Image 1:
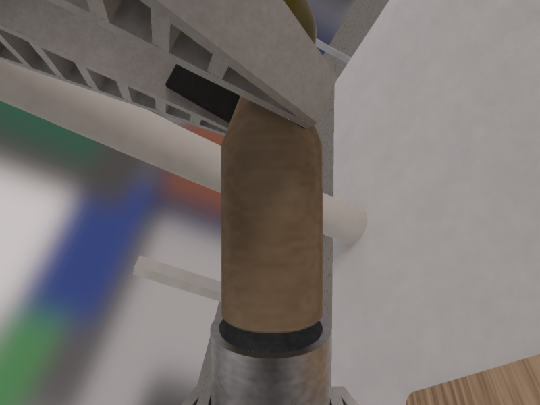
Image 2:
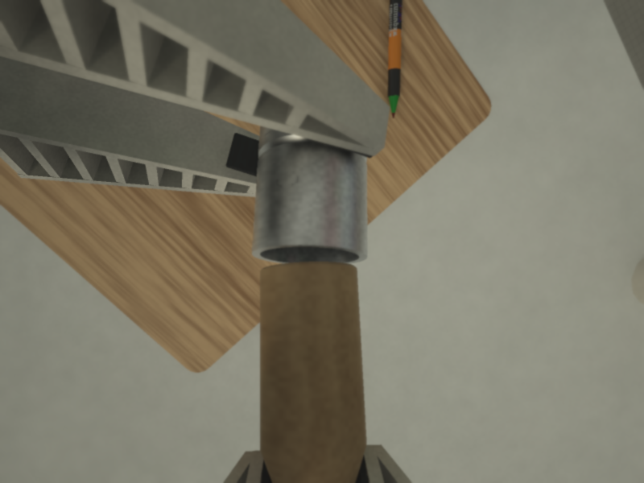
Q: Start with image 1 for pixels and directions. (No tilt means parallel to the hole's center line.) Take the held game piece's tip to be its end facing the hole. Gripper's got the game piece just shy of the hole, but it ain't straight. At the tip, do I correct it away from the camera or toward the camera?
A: Away
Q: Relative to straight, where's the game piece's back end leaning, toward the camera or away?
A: It's leaning away from the camera.
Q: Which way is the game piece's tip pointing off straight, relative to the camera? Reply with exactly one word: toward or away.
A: toward
